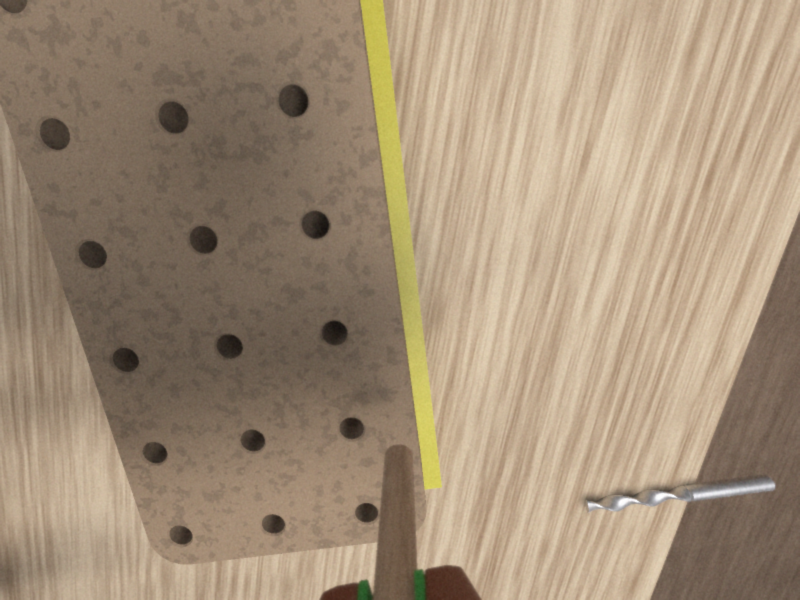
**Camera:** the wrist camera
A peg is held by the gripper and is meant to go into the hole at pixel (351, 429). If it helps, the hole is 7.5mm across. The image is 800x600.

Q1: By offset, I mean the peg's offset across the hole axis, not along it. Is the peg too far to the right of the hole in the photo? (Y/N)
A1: Y
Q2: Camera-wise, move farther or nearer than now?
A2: Farther
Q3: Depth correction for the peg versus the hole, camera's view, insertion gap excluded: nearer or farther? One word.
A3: farther
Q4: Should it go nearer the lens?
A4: No
